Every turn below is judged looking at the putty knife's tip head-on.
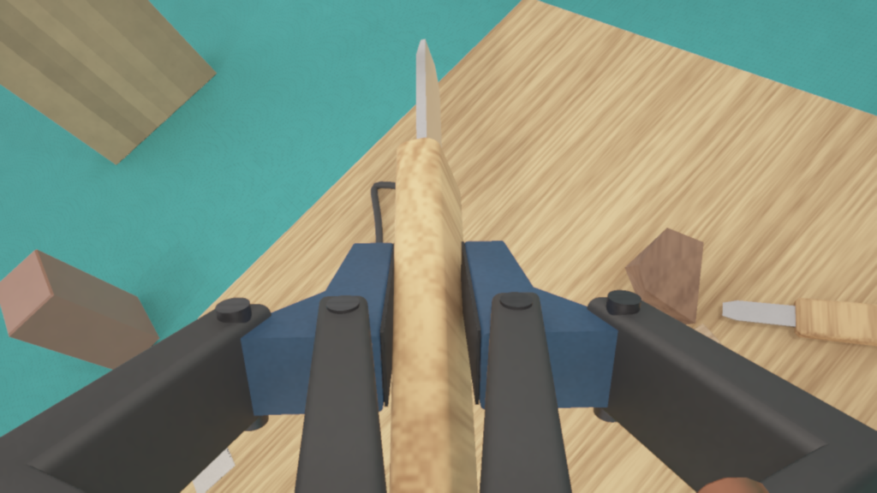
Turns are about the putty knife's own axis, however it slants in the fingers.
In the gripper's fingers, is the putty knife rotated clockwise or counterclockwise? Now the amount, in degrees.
16 degrees clockwise
